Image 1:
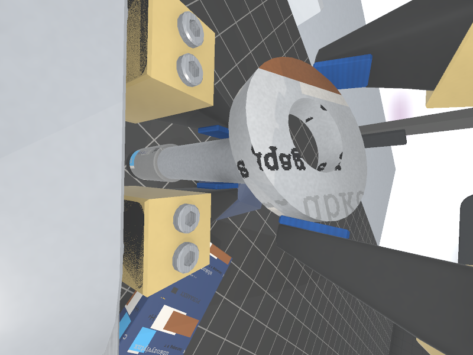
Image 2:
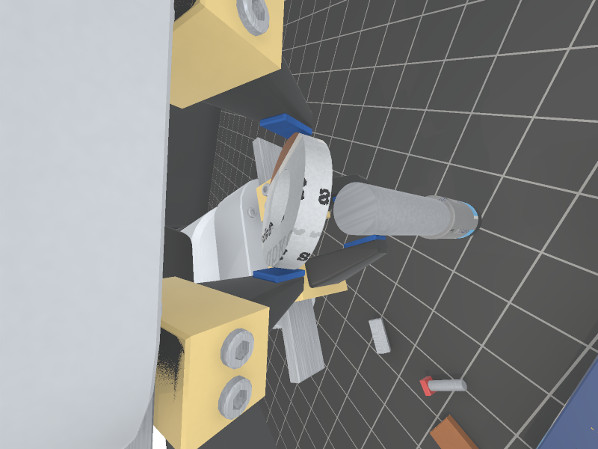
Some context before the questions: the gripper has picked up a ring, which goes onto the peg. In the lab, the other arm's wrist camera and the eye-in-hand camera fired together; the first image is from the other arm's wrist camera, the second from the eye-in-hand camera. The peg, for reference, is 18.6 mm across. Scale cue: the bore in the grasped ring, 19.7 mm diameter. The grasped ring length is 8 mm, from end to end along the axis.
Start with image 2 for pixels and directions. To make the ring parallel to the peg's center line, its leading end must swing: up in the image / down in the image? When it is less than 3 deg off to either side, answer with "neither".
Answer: Up
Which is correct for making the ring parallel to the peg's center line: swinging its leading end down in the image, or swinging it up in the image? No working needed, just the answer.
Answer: Up
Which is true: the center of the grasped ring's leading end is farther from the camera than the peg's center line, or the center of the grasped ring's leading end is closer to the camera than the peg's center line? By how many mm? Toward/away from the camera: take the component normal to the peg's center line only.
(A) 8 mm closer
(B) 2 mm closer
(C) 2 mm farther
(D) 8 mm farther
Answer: D
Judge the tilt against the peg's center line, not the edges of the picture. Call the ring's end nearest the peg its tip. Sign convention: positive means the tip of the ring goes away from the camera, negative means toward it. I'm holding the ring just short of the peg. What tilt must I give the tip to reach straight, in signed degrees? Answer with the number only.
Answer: 21
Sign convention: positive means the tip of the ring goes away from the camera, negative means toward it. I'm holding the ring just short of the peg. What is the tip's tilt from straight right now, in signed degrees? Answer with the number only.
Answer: -21
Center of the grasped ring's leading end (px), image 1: [294, 145]
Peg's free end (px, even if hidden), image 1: [259, 159]
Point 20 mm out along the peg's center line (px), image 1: [313, 157]
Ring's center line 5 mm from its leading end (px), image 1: [308, 138]
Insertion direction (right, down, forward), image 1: [-0.73, -0.03, 0.68]
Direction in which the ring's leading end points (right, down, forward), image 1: [-0.50, 0.23, 0.84]
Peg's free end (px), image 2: [353, 208]
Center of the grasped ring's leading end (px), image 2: [301, 204]
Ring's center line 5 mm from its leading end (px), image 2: [287, 201]
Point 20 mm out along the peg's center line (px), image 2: [311, 204]
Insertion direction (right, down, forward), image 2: [0.77, 0.03, 0.64]
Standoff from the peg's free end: 17 mm
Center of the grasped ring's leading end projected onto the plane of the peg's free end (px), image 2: [336, 208]
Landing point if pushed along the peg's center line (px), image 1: [247, 149]
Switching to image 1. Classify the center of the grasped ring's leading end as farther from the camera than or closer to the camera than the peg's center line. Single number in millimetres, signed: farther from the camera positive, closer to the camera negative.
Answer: -7
